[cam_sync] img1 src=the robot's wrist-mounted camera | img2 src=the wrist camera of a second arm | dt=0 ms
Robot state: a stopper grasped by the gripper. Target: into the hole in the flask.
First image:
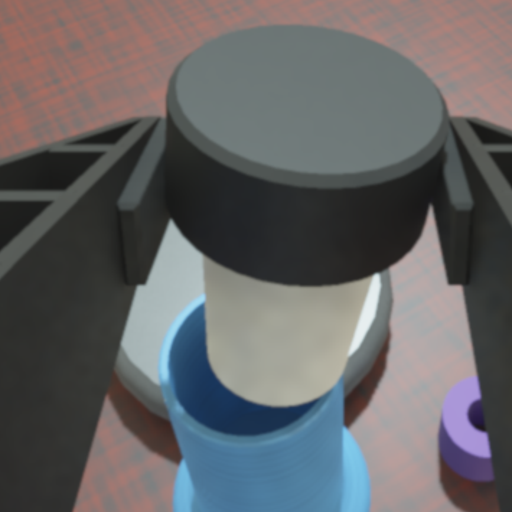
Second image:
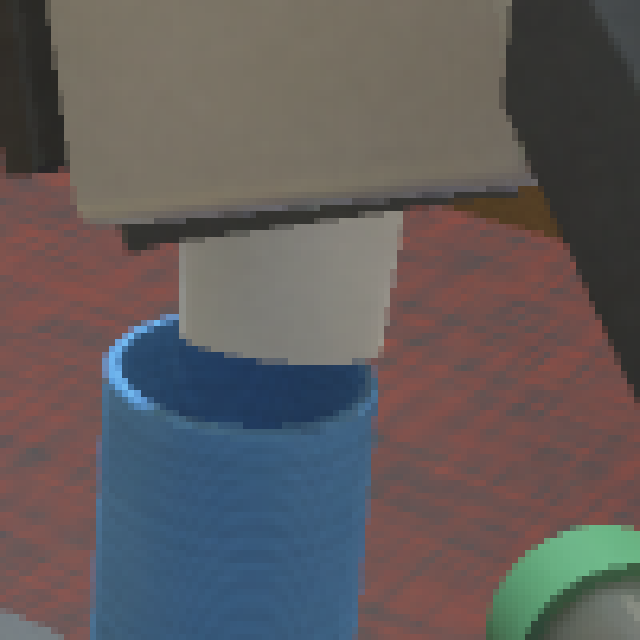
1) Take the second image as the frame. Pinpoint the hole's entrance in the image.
(241, 369)
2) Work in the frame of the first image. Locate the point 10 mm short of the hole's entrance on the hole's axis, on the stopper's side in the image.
(245, 319)
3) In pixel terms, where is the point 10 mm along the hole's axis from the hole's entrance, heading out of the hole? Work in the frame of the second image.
(248, 274)
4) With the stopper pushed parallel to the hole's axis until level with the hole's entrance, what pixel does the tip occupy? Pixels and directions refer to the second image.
(277, 364)
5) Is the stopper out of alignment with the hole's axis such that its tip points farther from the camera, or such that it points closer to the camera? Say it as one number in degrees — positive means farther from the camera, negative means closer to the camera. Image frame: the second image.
-14
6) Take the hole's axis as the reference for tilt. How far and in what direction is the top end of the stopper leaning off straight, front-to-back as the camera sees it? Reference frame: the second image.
14° away from the camera
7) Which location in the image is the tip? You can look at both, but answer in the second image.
(279, 341)
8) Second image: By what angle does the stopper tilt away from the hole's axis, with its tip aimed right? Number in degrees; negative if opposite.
0
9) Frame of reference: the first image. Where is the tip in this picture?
(277, 348)
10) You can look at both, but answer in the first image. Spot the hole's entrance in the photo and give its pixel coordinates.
(251, 356)
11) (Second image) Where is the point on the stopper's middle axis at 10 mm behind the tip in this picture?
(288, 238)
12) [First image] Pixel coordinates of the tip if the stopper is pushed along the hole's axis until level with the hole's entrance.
(278, 356)
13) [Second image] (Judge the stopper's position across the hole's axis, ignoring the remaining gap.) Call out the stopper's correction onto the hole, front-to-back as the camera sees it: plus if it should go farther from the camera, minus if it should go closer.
-2 mm
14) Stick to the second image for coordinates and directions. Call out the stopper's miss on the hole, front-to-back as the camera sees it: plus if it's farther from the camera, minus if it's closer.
+2 mm
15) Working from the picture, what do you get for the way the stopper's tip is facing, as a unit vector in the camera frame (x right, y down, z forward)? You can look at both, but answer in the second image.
[-0.07, 0.99, 0.08]
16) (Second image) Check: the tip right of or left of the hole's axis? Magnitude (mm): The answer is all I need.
3 mm right
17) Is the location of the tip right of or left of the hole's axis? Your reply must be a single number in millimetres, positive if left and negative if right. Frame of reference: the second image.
-3
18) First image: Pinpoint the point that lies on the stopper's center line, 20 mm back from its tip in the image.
(291, 242)
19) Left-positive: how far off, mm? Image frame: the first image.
-4 mm
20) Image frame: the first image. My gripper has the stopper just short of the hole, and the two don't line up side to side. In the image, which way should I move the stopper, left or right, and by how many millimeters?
Left, 4 mm
